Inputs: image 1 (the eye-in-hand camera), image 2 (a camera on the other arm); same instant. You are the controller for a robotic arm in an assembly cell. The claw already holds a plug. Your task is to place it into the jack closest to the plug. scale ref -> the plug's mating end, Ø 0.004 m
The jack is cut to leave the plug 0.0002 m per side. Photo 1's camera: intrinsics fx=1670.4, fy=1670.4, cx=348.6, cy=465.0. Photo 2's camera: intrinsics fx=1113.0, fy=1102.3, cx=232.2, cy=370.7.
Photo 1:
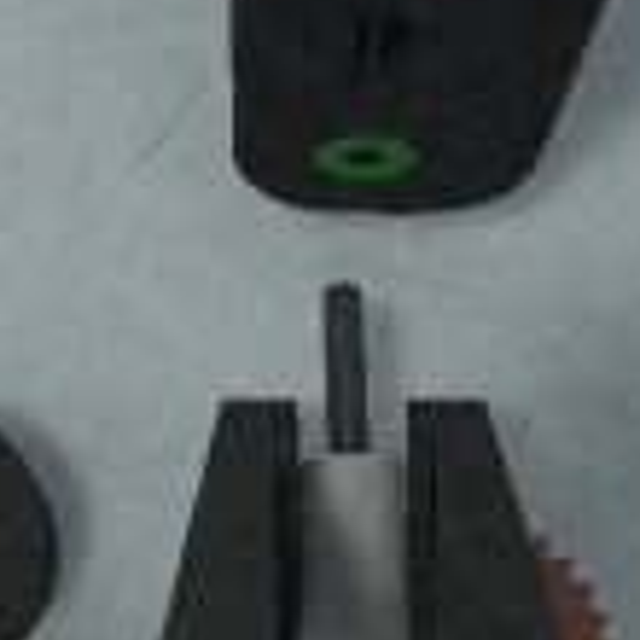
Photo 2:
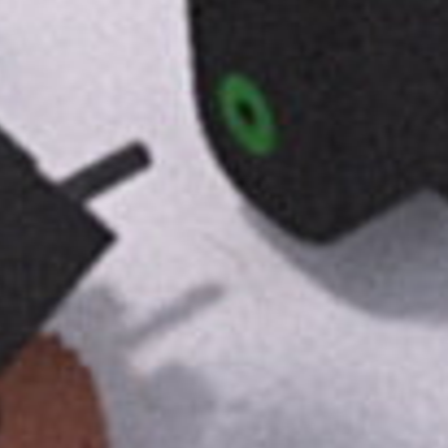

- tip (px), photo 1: [341, 287]
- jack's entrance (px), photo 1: [366, 157]
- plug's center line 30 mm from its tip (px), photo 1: [354, 588]
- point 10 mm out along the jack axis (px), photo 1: [367, 251]
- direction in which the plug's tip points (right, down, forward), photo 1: [-0.04, -0.98, 0.22]
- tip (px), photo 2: [146, 152]
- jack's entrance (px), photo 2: [247, 115]
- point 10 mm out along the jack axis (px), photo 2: [182, 148]
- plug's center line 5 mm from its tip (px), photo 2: [112, 170]
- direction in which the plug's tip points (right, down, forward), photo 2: [0.77, -0.51, 0.37]
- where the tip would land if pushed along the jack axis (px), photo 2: [234, 106]
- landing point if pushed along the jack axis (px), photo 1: [340, 157]
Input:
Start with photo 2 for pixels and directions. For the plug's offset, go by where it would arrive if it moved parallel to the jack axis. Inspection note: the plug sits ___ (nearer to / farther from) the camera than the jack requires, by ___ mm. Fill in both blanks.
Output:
Farther from, 2.0 mm
